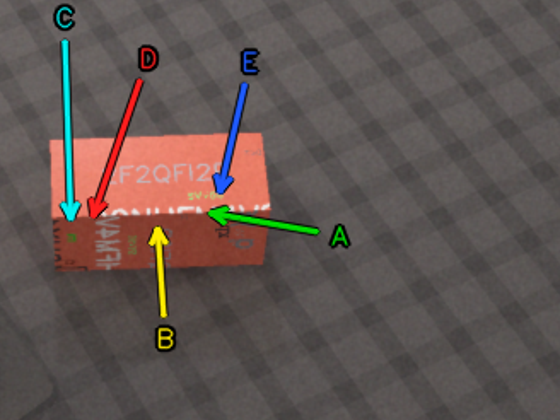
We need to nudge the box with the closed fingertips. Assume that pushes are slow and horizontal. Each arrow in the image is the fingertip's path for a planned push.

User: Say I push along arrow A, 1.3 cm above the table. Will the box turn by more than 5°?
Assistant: No.
